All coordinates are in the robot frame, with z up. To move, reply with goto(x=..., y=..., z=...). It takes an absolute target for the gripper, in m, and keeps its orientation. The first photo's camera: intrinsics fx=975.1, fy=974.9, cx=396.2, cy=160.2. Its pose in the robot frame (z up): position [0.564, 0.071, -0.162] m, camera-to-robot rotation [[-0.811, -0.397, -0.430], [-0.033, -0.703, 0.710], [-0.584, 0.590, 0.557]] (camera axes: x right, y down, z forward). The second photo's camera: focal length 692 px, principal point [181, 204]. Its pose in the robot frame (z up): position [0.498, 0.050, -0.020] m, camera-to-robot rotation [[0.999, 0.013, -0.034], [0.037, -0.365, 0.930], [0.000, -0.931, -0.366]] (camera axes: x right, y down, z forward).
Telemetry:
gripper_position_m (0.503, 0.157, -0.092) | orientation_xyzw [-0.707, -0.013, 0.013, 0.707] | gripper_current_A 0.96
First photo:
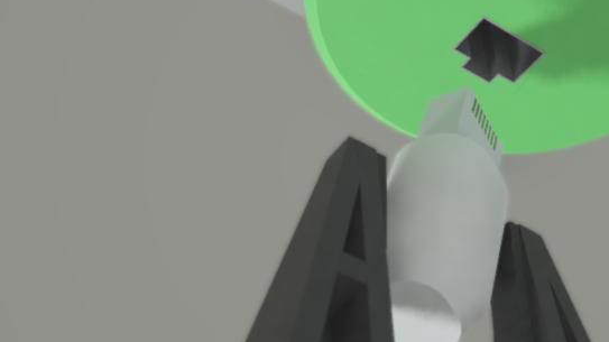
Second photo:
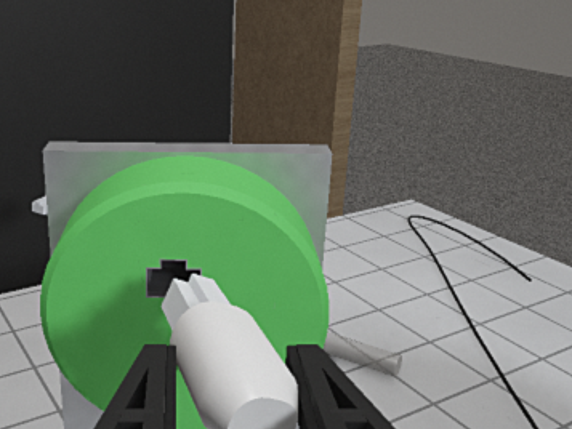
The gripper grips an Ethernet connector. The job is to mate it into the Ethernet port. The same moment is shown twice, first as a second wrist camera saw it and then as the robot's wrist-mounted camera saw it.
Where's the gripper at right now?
(0.503, 0.157, -0.092)
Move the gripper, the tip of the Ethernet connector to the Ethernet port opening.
goto(x=0.498, y=0.173, z=-0.097)
